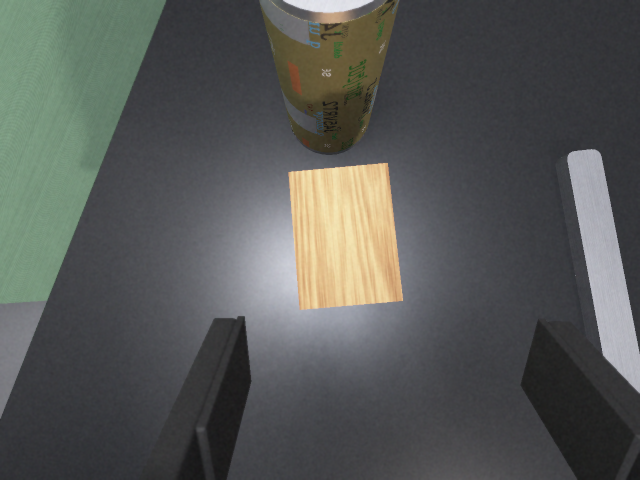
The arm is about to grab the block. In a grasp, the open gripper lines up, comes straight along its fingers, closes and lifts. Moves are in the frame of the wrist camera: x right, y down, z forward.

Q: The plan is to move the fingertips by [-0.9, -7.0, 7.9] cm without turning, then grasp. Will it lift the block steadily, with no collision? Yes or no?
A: Yes
